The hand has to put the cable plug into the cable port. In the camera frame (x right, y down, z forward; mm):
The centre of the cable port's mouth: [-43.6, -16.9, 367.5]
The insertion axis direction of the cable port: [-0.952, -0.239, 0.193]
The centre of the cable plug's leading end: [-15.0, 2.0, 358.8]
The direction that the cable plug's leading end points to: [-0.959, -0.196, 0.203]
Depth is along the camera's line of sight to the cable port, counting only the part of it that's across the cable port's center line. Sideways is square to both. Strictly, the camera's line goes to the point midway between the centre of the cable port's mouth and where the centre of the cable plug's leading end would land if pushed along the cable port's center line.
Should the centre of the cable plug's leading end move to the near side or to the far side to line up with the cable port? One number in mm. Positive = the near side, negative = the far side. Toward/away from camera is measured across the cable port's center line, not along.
-2.3
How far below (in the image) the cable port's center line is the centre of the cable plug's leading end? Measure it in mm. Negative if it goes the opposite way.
+11.3
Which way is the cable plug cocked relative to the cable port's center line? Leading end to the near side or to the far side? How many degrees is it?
Far side, 1°
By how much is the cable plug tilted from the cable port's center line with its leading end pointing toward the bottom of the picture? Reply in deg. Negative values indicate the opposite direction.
+3
